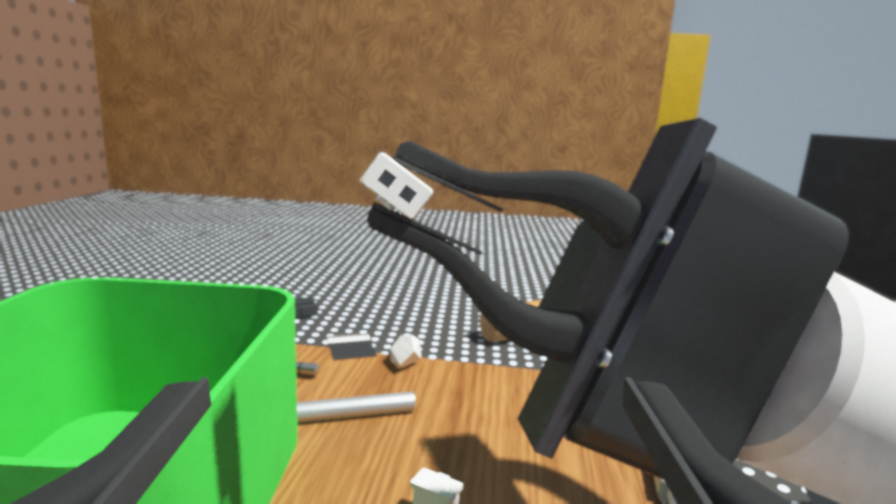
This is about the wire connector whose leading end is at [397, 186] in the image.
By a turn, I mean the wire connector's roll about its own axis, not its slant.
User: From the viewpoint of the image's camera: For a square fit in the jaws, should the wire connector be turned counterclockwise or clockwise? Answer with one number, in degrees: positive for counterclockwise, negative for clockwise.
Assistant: 12.1
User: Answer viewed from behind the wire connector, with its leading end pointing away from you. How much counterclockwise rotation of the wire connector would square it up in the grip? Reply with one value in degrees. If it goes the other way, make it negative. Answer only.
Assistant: -12.1
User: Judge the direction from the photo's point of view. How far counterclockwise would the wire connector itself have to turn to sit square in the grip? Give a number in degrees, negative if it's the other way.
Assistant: 12.1
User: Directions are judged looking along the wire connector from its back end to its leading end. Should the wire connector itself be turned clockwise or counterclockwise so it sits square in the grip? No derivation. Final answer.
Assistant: Clockwise
